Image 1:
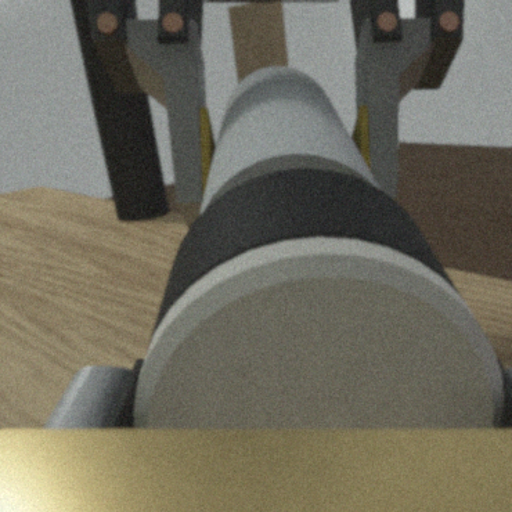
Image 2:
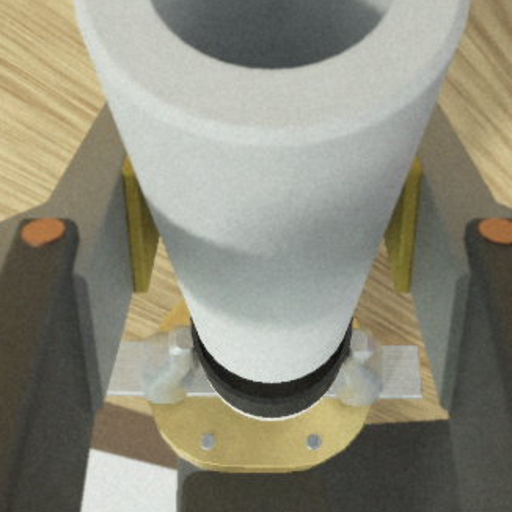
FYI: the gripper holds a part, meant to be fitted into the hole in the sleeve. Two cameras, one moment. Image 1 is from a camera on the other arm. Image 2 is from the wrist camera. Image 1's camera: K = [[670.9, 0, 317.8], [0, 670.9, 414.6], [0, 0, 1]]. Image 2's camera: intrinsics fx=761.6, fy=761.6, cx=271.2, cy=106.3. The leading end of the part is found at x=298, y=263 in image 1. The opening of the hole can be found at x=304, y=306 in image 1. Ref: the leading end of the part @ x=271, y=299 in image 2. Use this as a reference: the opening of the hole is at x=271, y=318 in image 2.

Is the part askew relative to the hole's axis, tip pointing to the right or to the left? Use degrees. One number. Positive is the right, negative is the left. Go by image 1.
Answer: 0

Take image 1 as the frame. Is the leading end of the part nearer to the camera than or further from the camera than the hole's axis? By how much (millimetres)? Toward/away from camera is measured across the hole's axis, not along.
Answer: 0.0 mm

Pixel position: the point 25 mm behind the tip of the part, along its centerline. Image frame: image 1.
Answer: x=292, y=218

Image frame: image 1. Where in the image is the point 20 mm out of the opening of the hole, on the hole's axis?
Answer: x=298, y=259

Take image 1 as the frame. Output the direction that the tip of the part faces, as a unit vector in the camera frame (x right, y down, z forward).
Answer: [0.08, 0.55, -0.83]

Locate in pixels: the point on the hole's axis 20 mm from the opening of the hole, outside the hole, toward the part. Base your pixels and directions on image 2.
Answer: x=271, y=297

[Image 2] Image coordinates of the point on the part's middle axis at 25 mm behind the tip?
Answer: x=271, y=267

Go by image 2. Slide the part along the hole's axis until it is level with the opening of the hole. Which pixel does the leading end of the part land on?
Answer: x=271, y=318

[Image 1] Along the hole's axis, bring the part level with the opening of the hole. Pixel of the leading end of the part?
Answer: x=304, y=306
